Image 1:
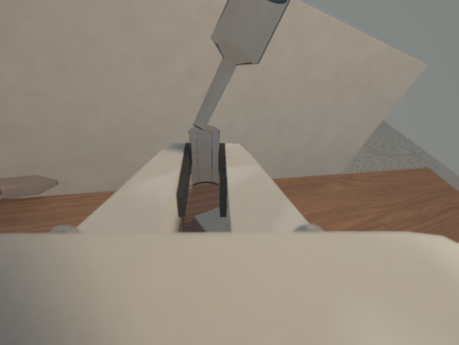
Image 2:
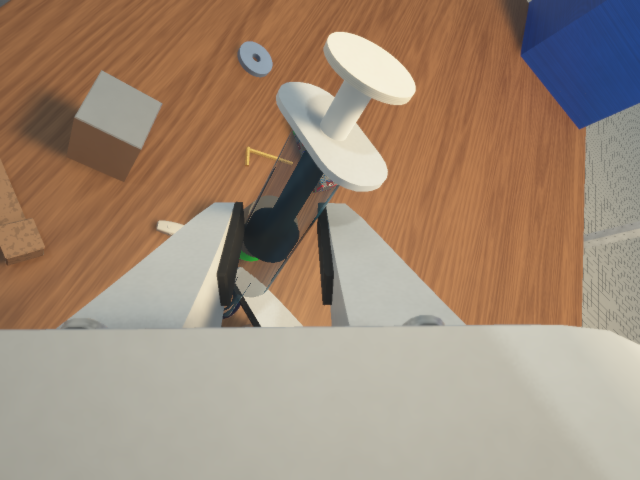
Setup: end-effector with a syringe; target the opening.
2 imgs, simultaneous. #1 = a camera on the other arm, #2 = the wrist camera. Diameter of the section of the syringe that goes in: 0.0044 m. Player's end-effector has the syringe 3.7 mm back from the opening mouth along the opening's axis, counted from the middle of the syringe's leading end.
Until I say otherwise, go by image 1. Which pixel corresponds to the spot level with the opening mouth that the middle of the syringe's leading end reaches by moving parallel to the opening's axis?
(198,139)

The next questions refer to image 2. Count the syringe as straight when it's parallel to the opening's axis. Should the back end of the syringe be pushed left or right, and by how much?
Left, 12.8°

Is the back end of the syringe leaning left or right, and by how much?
Right, 12.8°

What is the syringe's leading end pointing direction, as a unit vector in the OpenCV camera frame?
[-0.43, 0.58, 0.69]

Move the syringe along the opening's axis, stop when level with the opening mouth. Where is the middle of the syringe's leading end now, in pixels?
(225,311)

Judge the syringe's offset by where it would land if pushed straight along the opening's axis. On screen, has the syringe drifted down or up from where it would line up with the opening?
Down

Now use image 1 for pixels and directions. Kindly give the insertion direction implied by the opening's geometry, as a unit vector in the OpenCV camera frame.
[-0.03, 0.83, 0.56]

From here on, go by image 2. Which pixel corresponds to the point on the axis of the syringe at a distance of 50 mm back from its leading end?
(282,216)

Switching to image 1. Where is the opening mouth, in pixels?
(204,131)

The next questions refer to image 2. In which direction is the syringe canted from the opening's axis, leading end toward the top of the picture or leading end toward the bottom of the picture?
down

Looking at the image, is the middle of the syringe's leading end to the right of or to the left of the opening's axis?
right

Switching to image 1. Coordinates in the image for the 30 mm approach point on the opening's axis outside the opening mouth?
(201,22)

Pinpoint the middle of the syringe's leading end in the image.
(198,127)

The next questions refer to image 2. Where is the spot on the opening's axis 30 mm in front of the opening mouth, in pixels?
(224,296)

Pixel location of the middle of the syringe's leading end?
(225,311)

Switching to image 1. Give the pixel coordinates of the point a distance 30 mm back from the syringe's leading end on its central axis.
(247,25)

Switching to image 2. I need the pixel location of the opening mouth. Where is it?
(221,296)

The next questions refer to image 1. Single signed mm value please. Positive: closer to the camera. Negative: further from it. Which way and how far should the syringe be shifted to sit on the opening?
-5

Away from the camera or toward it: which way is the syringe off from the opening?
toward

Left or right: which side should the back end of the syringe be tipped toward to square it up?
Left

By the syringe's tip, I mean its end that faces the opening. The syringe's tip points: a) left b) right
a
